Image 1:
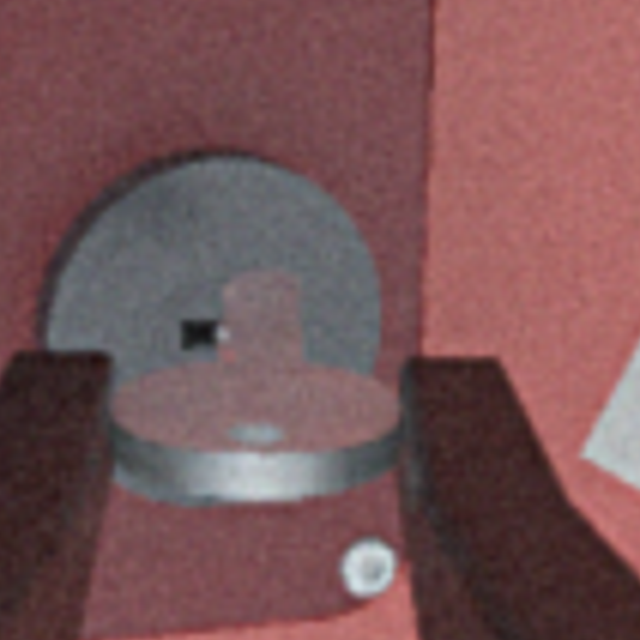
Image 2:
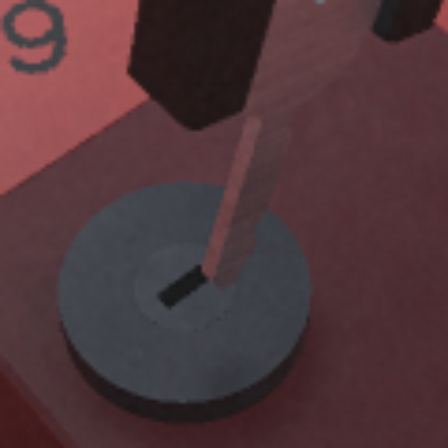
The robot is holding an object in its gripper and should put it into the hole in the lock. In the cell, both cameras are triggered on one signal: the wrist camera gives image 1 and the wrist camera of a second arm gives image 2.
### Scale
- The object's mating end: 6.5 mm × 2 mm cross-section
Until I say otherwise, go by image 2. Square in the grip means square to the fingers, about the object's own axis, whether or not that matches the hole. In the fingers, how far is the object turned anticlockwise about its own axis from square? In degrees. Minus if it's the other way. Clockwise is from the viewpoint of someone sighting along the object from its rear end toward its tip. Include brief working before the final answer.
Across its tip, its midline runs from [216, 277] to [227, 288]
Square in the fingers, that would run from [216, 277] to [227, 288]
So it's rolled about 0°
=> 0
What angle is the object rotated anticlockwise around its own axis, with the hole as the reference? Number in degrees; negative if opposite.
+1
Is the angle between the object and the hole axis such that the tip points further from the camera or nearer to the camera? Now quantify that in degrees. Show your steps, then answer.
Tip at [221, 282]
30 mm back along its center line: [282, 90]
If it were straight, that would be at [222, 132]
The difference has a component of 49.4 px further from the camera
At about 7.75 px/mm, that's 49.4 / 7.75 = 6.4 mm
Its rear end leans asin(6.4 / 30) = 12° that way, so its tip points nearer to the camera
=> 12° nearer
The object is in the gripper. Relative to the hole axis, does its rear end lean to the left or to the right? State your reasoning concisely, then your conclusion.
Tip at [221, 282]
30 mm back along its center line: [282, 90]
If it were straight, that would be at [222, 132]
The difference has a component of 61.7 px to the right
At about 9.66 px/mm, that's 61.7 / 9.66 = 6.4 mm
Its rear end leans asin(6.4 / 30) = 12° that way, so its tip points to the left
=> right
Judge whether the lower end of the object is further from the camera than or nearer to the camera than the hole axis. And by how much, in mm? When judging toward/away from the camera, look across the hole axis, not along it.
6.1 mm nearer
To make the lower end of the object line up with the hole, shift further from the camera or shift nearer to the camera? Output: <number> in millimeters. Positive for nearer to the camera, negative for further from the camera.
-6.1
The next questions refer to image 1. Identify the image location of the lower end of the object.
[261, 278]
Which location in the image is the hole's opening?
[218, 332]
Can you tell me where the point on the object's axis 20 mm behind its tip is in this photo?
[258, 347]
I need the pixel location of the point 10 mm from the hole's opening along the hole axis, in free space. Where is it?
[250, 362]
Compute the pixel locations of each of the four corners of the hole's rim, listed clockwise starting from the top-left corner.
[181, 320], [256, 316], [255, 344], [180, 349]
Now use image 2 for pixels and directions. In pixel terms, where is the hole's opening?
[184, 286]
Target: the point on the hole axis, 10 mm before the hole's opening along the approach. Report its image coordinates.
[183, 244]
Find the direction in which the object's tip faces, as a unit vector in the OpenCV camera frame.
[-0.20, 0.76, 0.62]
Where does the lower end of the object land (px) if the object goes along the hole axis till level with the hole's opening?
[221, 329]
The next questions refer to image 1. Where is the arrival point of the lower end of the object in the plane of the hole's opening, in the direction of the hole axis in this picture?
[225, 249]
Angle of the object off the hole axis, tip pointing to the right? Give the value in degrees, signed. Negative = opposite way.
+17
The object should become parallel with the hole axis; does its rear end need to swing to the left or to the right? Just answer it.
right
